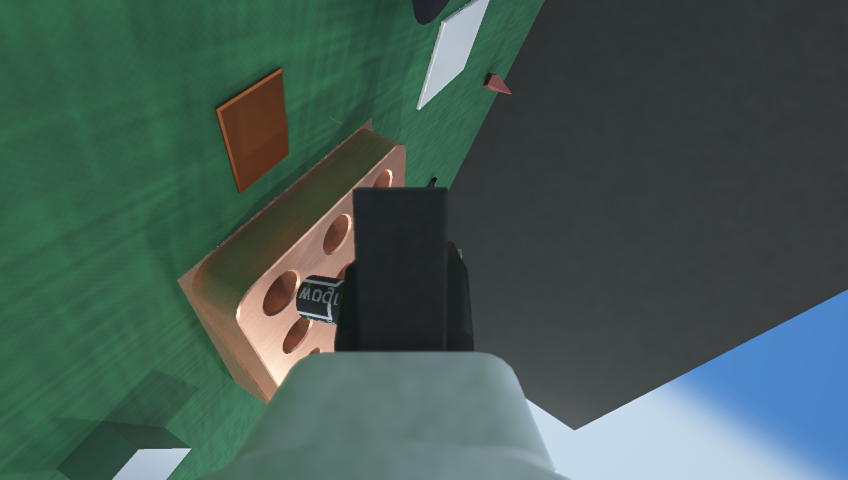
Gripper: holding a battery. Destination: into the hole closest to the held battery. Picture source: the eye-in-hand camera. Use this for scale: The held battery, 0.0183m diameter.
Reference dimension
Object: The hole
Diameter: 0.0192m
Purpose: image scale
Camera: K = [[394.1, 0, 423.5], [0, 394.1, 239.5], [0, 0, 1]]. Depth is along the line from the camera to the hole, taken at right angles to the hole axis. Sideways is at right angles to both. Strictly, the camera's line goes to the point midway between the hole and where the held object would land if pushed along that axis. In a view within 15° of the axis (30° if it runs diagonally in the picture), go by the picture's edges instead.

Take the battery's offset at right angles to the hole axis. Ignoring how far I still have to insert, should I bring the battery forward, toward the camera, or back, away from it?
I should bring it forward.

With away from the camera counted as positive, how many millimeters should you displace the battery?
-5 mm

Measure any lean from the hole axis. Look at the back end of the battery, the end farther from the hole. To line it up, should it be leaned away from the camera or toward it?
Away

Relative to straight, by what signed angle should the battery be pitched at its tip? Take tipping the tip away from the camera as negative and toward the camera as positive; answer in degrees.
+15°

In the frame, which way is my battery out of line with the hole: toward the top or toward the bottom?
top

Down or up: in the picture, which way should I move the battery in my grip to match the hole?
down

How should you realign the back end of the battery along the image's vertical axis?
Tilt it down

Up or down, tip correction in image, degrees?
Up 15°
